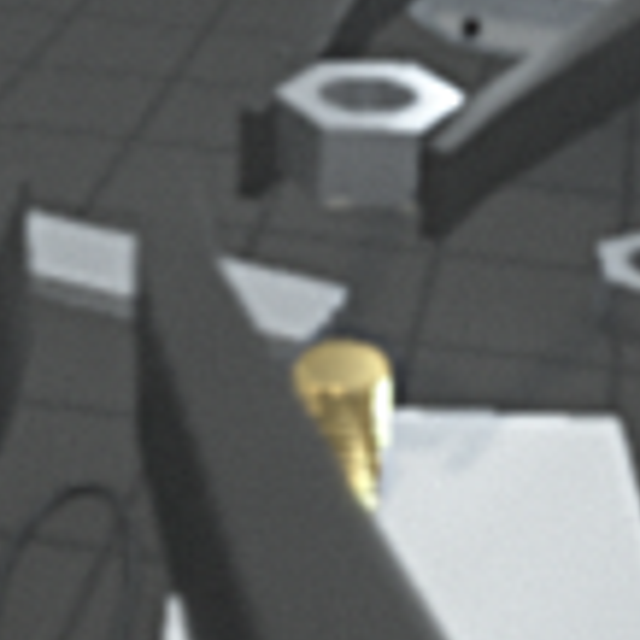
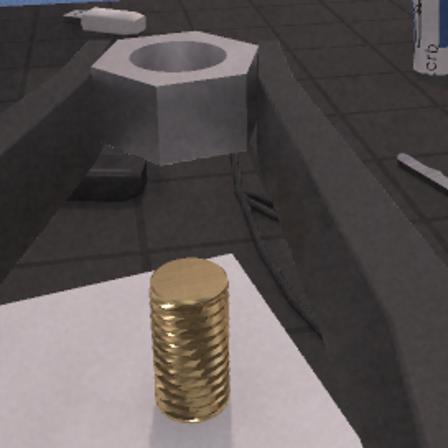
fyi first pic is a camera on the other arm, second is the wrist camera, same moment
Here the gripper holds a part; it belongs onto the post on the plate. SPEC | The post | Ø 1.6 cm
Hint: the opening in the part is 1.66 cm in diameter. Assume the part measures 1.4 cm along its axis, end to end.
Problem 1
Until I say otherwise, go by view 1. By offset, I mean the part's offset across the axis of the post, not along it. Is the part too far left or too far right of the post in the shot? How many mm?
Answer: Right, 1.6 mm
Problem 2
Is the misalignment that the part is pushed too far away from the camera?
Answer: Yes
